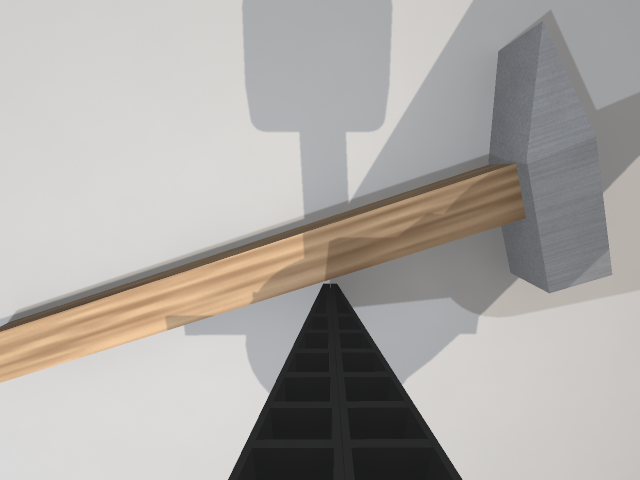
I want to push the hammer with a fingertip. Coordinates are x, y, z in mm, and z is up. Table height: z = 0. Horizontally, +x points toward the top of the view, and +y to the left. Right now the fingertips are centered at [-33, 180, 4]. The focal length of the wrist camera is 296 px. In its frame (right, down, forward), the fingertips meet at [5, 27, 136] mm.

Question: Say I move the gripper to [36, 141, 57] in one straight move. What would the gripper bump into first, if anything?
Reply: The hammer

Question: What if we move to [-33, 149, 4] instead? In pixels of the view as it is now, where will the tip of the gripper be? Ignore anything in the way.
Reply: [396, 298]
